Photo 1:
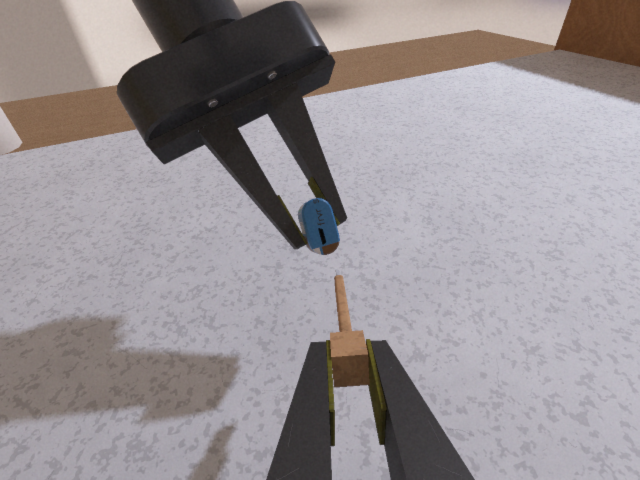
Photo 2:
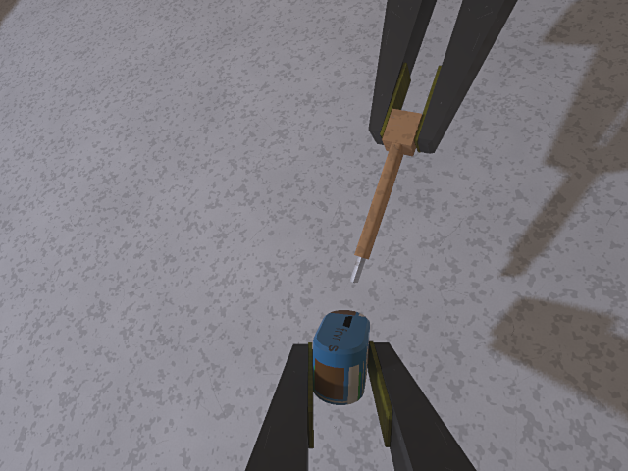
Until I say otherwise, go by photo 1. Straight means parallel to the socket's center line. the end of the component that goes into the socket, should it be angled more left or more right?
left

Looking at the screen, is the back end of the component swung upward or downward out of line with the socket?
downward

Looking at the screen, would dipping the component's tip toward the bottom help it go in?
Yes

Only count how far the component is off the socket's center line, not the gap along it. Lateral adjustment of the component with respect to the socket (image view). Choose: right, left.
Left

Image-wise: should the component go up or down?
Up

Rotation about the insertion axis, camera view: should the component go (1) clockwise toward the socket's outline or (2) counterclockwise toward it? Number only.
2

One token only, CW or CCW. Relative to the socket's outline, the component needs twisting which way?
CCW
